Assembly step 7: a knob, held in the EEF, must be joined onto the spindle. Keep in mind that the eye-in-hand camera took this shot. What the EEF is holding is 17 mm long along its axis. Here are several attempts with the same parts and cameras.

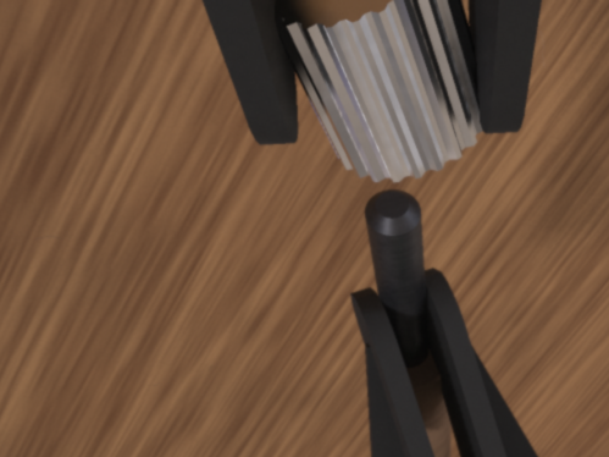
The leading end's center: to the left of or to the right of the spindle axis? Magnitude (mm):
Right, 3.2 mm
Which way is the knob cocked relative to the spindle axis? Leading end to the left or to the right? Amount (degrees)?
Right, 15°
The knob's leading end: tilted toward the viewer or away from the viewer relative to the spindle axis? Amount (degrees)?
Toward, 12°
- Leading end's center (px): [412, 125]
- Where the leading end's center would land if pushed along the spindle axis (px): [416, 193]

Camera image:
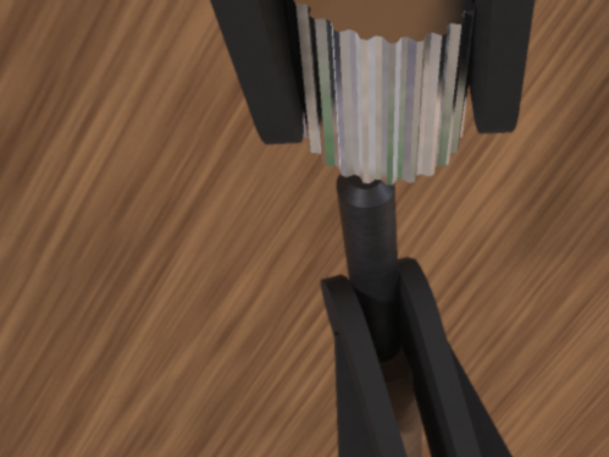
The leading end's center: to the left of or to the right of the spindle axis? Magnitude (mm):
Right, 2.4 mm
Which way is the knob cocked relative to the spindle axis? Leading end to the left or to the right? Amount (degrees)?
Left, 3°
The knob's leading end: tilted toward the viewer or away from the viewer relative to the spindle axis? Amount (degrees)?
0°
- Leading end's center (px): [381, 122]
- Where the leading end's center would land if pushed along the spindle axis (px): [384, 175]

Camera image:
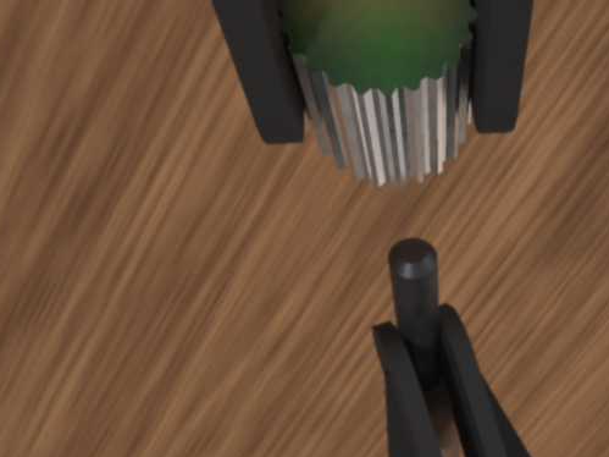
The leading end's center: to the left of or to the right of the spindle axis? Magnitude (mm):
Left, 1.3 mm
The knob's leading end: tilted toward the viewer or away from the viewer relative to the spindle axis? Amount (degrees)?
Away, 14°
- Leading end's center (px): [389, 111]
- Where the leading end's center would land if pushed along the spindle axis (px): [403, 252]

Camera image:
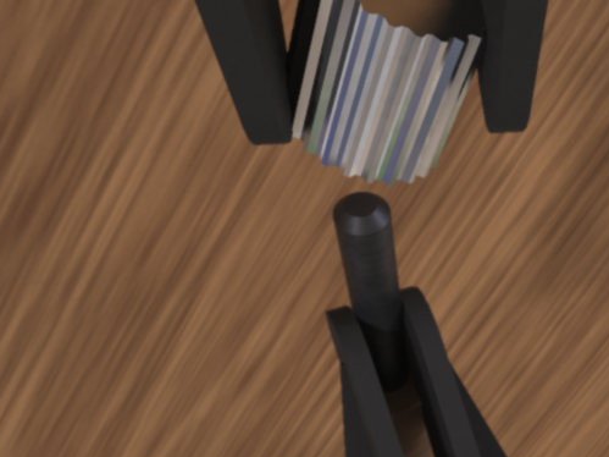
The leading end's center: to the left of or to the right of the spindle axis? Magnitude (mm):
Right, 1.6 mm
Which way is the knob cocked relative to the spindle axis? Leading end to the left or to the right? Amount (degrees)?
Left, 21°
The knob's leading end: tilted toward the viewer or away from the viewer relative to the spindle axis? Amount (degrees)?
Toward, 1°
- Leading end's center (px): [362, 124]
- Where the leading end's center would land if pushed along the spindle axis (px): [371, 193]

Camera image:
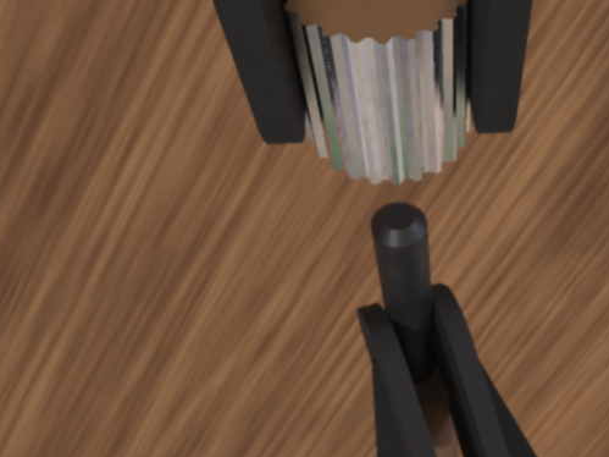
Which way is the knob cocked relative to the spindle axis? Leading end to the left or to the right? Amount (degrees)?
0°
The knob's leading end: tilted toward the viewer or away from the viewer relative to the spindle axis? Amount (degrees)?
Toward, 1°
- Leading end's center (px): [388, 121]
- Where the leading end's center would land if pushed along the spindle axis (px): [396, 195]
